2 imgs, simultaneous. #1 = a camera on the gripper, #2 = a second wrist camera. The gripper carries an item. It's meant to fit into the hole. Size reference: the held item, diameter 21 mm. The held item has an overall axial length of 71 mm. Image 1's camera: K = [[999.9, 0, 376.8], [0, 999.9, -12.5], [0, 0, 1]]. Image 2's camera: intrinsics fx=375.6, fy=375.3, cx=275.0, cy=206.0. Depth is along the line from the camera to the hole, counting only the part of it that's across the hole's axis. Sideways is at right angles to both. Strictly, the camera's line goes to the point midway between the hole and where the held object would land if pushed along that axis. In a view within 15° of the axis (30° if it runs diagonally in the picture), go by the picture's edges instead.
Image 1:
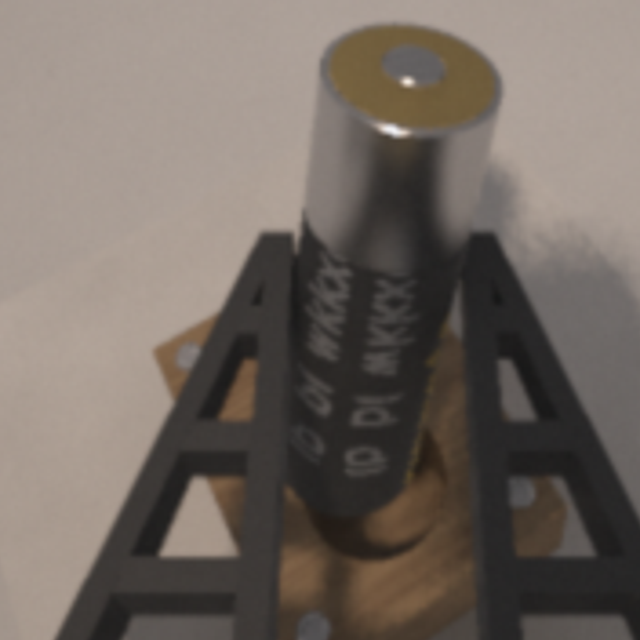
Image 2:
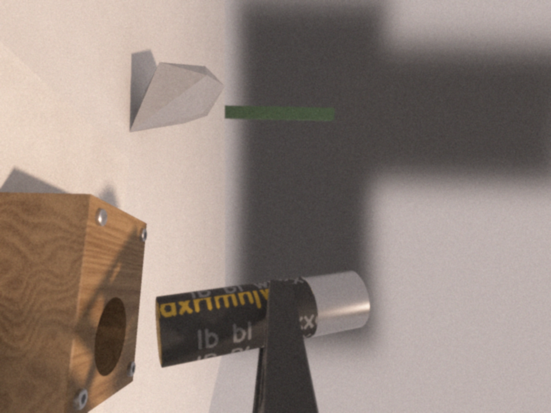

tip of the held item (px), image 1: [345, 450]
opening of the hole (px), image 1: [374, 479]
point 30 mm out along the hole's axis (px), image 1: [353, 415]
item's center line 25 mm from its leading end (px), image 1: [365, 338]
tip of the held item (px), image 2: [157, 331]
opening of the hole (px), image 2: [111, 335]
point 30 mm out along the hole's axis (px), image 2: [208, 336]
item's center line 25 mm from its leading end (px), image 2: [237, 318]
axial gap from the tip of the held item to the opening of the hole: 15 mm
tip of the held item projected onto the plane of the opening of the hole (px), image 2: [109, 330]
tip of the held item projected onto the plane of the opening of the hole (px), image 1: [355, 479]
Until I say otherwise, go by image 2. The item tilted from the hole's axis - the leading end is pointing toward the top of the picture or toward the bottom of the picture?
down
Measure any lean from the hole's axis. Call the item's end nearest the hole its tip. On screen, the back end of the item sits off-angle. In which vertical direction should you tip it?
Down
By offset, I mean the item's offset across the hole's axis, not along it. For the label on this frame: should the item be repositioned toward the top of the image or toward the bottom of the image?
Bottom
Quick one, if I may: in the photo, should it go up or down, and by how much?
Down, 1 mm
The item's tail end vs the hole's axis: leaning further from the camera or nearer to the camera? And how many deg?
18° further
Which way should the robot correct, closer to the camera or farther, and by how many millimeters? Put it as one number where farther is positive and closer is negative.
+3 mm
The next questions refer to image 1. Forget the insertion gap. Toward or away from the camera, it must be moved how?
Toward the camera
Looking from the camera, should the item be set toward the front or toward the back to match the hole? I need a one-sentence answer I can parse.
It should be set toward the front.
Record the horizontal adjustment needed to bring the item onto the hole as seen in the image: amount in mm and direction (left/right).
3 mm right
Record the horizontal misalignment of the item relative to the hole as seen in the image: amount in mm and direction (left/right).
3 mm left
